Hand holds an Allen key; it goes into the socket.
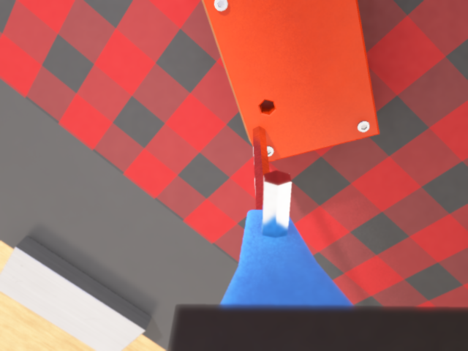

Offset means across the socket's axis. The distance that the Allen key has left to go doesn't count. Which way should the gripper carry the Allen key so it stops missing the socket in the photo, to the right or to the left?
It should carry it to the right.
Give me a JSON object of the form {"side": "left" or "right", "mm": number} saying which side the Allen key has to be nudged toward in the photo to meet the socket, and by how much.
{"side": "right", "mm": 3.0}
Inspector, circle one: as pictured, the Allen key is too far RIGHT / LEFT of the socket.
Left
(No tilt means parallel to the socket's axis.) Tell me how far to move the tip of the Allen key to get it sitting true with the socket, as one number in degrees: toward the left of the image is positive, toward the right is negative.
-3°
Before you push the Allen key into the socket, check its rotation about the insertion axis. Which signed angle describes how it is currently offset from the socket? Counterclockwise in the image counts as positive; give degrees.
-18°
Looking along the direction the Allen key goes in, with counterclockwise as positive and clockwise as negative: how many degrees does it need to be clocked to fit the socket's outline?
18°
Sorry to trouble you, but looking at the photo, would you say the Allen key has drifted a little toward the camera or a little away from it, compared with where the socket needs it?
away
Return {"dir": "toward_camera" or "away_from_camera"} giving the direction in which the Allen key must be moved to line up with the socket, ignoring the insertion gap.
{"dir": "toward_camera"}
